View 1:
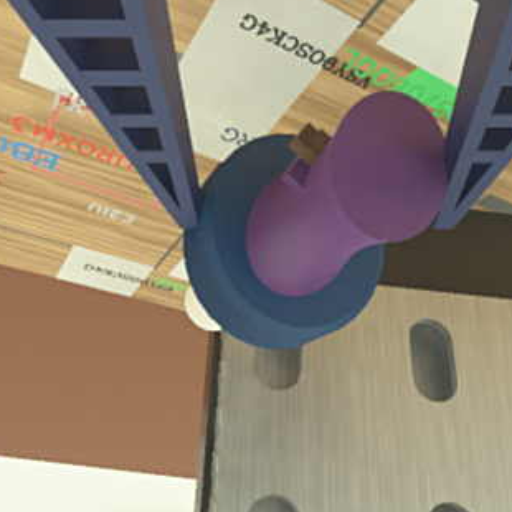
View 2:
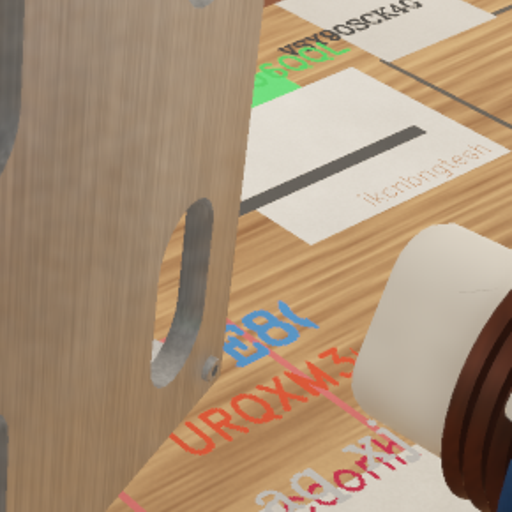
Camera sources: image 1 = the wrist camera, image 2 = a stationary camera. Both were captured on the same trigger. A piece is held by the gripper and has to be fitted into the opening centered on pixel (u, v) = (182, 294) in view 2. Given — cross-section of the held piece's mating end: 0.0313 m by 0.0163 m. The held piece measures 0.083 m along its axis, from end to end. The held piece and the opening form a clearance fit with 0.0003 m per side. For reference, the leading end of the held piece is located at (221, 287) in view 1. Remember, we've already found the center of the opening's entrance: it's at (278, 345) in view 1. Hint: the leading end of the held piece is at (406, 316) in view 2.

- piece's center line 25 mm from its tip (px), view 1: (259, 259)
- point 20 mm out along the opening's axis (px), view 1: (289, 321)
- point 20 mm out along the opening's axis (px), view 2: (314, 346)
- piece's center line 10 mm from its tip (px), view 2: (463, 347)
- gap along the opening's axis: 25.2 mm
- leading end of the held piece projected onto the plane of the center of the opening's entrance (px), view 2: (245, 257)
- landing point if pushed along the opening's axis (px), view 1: (214, 321)
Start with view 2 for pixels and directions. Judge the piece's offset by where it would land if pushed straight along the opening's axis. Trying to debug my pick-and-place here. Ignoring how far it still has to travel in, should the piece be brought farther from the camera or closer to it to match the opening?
Closer
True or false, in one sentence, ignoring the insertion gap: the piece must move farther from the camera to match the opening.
False, it must not move farther from the camera.
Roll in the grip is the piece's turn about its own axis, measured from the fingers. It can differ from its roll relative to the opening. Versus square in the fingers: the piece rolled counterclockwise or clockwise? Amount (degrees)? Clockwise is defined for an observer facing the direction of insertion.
30.9 degrees clockwise
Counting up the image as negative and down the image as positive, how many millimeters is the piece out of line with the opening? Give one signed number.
-8.7 mm
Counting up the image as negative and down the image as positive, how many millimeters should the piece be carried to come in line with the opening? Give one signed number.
+8.7 mm
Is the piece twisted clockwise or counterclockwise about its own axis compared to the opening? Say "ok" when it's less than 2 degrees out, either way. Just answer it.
clockwise
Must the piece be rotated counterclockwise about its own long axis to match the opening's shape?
yes
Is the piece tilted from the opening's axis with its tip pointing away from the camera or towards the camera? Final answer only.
away
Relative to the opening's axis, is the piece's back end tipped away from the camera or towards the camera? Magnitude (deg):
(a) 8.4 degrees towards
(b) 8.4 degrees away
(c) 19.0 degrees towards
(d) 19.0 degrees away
c
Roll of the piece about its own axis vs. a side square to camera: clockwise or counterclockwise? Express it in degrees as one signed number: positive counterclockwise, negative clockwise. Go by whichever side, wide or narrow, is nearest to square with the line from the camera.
13.0
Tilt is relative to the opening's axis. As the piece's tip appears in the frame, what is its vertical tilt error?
Tip tilted up
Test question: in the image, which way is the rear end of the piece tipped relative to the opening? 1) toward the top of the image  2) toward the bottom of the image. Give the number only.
2
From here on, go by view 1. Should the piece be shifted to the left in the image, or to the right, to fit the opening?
It should be shifted to the right.
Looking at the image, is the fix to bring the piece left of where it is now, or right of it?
The fix is to bring it right.
